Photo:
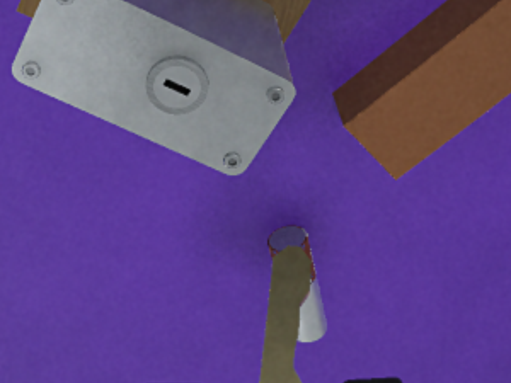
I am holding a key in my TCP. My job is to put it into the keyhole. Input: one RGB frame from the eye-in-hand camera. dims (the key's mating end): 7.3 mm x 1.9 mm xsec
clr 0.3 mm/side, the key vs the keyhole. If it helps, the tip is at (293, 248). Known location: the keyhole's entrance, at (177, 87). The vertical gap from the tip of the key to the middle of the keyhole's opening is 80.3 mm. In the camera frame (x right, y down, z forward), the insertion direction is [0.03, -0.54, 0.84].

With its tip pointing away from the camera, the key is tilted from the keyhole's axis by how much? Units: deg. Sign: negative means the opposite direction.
-15
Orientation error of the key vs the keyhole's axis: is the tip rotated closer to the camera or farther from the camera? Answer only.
Closer
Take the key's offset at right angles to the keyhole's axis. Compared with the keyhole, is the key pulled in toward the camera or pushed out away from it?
Pulled in
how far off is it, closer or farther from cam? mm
closer, 6.8 mm
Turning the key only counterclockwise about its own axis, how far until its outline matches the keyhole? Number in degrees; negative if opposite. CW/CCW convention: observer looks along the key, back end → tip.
-28
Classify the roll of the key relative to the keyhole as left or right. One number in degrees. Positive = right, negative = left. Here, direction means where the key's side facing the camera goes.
-28
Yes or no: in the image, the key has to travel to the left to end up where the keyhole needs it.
Yes
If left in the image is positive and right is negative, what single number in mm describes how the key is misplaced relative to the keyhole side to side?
-23.8 mm
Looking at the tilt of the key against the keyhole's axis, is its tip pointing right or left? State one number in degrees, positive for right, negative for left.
9
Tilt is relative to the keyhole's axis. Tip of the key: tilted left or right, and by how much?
Right by 9°
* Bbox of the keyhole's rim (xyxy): [162, 78, 191, 96]
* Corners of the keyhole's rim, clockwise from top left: (166, 78), (191, 89), (187, 96), (162, 85)
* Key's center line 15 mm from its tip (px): (287, 319)
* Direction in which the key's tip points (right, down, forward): [0.16, -0.74, 0.65]
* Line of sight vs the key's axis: 55 degrees
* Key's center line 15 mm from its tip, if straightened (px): (302, 305)
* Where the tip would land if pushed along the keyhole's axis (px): (260, 60)
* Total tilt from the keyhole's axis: 18 degrees
